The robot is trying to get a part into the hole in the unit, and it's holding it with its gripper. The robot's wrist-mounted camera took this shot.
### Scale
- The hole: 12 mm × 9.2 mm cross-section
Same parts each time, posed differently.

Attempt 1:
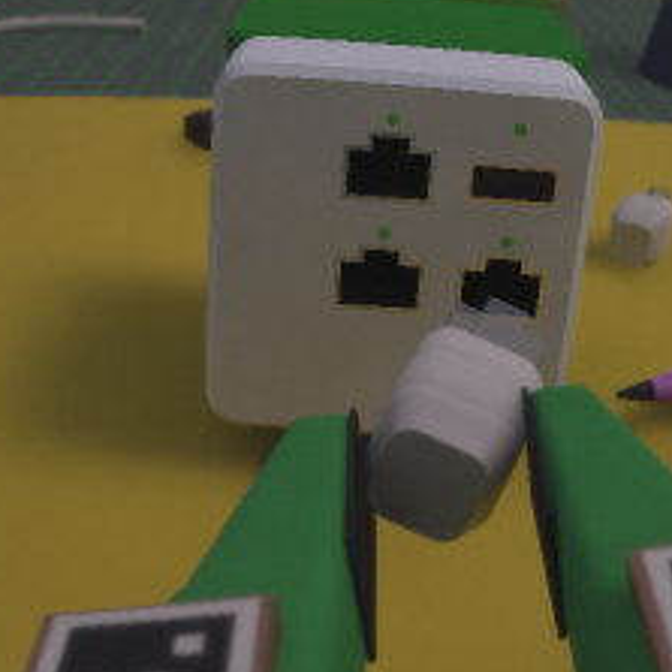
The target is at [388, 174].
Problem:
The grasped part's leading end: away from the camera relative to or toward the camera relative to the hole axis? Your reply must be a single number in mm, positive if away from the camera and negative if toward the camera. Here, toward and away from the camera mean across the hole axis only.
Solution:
+9.6
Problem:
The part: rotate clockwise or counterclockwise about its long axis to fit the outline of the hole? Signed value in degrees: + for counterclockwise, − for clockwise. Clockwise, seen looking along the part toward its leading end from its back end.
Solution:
+15
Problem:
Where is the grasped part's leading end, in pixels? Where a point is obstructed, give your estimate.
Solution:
[493, 343]
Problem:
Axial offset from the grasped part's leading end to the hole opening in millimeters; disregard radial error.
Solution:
40.0 mm

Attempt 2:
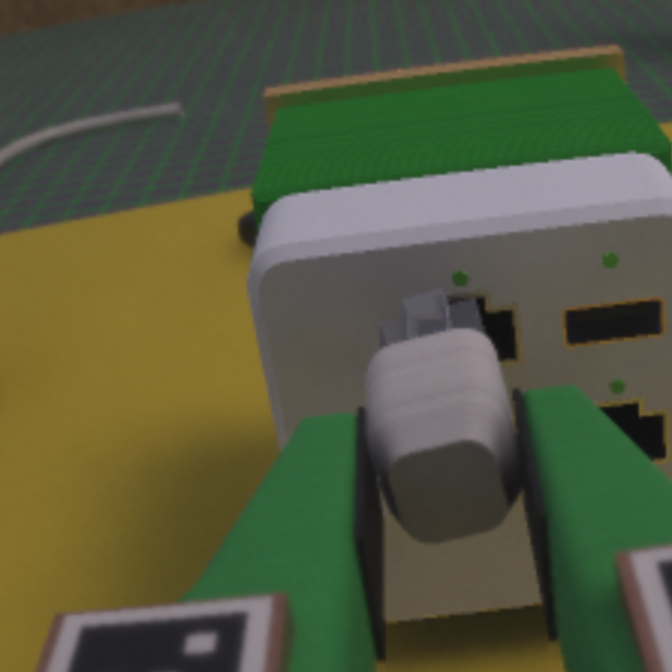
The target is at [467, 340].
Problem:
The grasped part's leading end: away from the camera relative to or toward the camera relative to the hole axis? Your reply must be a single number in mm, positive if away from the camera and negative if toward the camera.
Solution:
-4.4
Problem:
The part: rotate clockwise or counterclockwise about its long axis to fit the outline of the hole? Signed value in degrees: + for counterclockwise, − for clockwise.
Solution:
-8
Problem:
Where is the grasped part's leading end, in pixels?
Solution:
[434, 333]
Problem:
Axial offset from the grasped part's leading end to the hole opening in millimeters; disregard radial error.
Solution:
6.1 mm

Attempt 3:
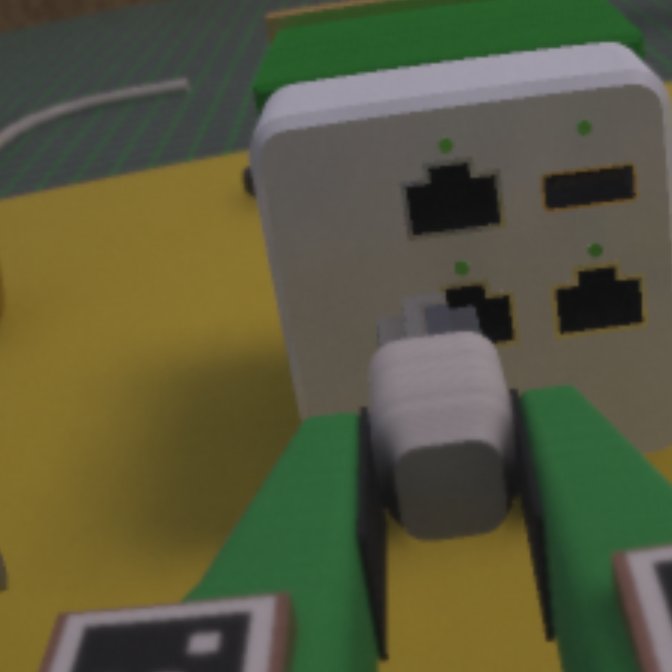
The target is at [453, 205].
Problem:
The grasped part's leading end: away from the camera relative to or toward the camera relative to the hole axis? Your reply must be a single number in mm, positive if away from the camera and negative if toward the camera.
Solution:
+7.8
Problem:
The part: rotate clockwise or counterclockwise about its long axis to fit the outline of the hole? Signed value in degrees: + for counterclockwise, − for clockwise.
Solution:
+1
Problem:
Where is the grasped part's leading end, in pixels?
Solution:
[428, 336]
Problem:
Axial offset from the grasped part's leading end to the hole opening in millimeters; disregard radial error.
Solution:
23.8 mm

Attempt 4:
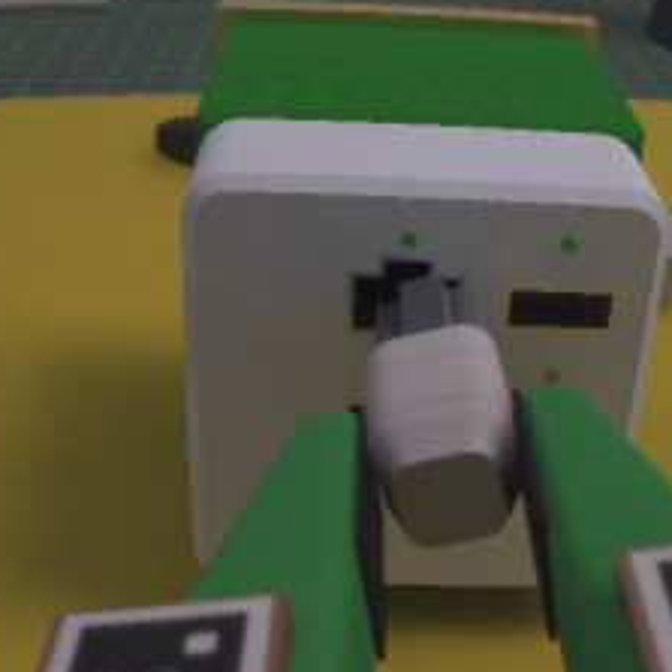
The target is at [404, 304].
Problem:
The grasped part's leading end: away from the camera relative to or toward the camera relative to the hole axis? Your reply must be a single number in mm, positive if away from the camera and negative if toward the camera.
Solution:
+1.9
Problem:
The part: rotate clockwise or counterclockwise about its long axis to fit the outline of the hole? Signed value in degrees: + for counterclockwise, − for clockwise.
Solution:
-17
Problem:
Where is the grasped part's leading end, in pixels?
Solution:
[431, 317]
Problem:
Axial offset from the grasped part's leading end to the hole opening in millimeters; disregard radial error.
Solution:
0.3 mm

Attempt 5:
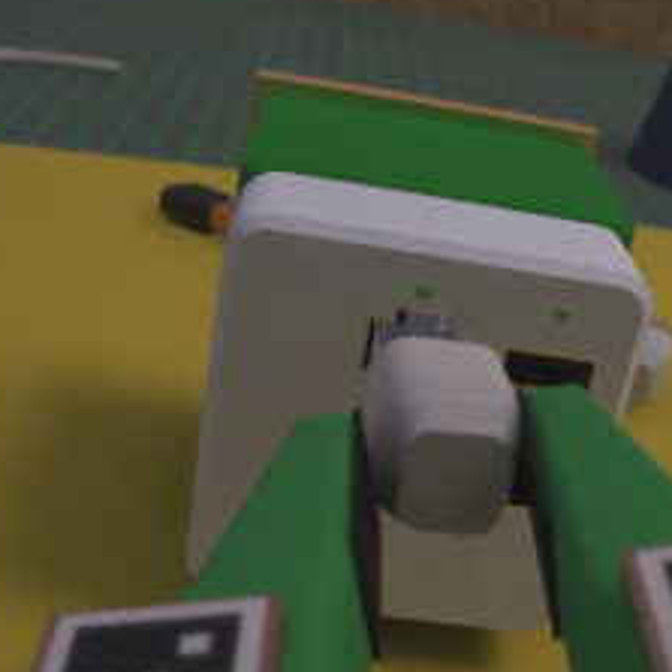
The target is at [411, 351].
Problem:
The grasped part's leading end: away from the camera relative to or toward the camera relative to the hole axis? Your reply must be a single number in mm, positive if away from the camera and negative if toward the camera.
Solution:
-5.8
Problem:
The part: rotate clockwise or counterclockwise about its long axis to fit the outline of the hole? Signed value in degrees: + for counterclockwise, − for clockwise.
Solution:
-2
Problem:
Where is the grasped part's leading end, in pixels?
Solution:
[420, 352]
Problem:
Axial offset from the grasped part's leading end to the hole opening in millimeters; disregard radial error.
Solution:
13.1 mm

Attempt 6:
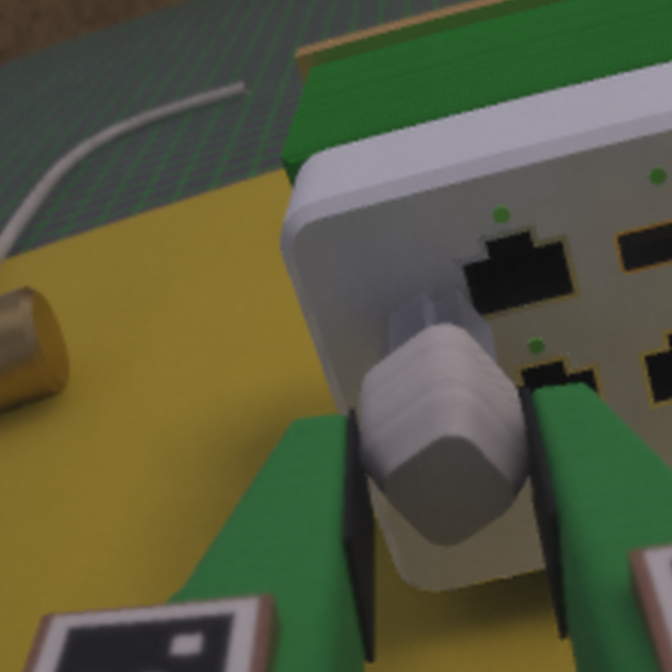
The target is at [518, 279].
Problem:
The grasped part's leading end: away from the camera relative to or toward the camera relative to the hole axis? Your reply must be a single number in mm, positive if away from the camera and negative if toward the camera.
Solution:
+5.7
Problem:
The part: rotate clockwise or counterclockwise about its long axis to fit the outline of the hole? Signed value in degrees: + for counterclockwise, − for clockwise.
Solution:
-23
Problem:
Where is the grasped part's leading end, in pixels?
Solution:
[434, 335]
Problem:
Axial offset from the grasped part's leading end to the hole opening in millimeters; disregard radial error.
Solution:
1.5 mm

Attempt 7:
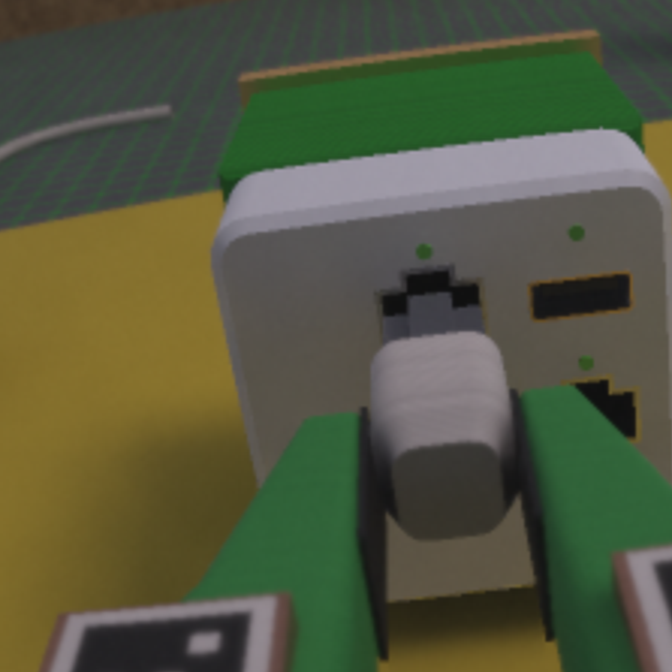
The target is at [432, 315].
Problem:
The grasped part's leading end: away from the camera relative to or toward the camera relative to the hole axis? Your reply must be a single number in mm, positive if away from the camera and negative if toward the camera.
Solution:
0.0
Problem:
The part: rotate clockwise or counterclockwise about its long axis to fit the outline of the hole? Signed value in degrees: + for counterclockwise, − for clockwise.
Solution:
0
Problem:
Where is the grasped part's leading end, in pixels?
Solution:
[434, 335]
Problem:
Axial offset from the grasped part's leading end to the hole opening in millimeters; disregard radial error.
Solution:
6.1 mm

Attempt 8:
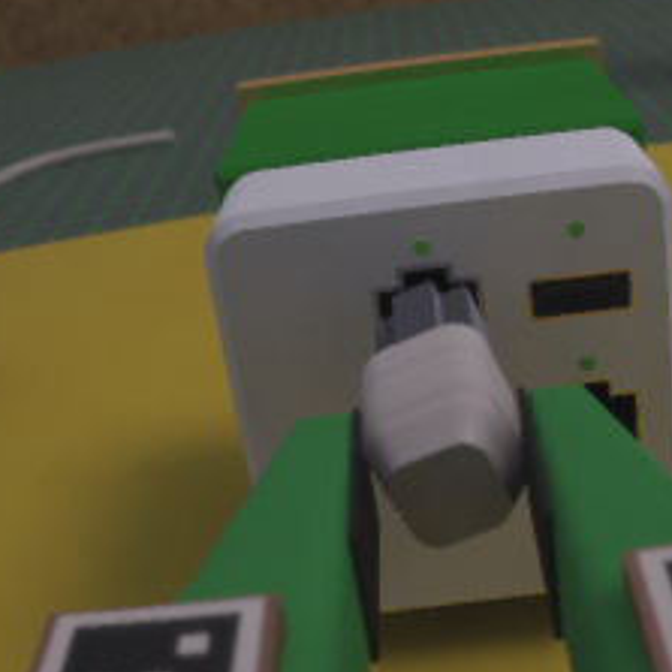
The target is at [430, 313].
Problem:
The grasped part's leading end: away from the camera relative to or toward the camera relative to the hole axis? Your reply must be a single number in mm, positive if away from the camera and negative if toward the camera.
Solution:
-0.1
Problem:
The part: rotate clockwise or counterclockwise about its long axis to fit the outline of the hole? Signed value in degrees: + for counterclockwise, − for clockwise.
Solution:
-18
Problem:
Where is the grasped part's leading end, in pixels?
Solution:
[431, 325]
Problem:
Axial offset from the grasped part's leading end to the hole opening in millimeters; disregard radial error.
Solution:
3.9 mm
